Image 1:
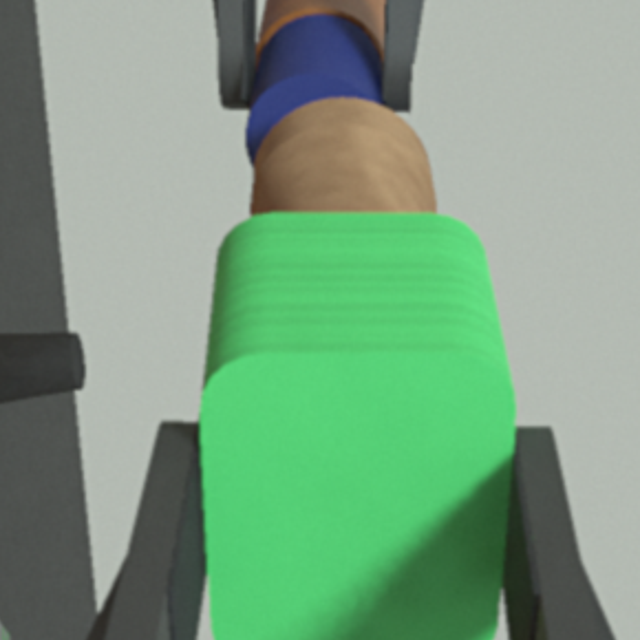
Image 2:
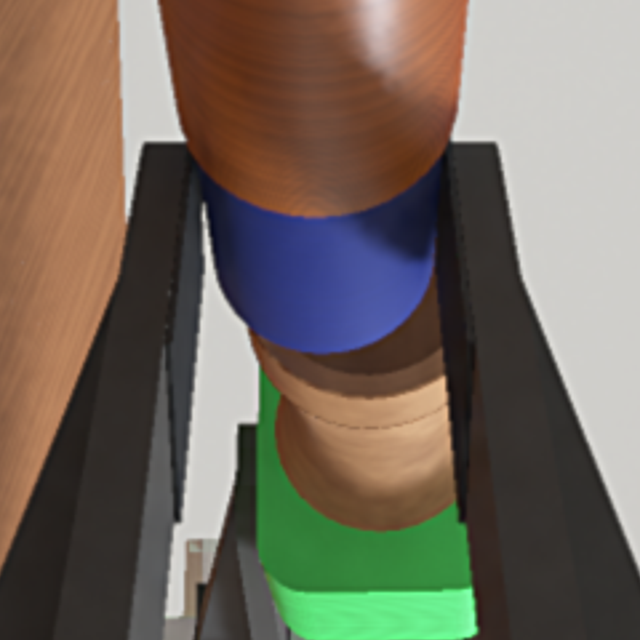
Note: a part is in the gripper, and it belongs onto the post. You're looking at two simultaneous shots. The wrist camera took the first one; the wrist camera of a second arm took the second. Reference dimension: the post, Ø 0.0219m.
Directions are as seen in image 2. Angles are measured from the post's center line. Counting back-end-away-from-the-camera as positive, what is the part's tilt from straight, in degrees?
3 degrees

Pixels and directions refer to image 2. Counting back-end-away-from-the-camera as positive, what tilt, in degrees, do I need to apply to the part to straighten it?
-3 degrees

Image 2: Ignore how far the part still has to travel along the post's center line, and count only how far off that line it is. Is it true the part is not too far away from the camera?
No

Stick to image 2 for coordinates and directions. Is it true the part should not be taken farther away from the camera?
Yes

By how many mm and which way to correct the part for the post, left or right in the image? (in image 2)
4.5 mm left

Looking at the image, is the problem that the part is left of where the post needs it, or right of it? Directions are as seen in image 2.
It's right of it.

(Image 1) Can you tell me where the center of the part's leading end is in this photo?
[342, 180]

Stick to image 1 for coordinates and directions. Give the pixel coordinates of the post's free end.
[314, 140]

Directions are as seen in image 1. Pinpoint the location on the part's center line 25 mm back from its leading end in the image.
[345, 259]

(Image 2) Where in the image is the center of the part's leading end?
[368, 273]

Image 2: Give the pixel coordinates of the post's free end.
[323, 249]

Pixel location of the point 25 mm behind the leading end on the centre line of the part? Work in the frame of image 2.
[374, 354]

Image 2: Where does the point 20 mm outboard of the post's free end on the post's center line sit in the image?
[326, 329]

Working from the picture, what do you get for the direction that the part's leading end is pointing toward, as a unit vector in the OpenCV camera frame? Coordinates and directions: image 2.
[-0.05, -0.47, -0.88]

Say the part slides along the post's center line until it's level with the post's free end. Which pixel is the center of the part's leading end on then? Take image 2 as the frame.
[368, 228]

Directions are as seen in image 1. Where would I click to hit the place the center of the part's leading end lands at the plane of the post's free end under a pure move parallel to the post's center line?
[343, 154]
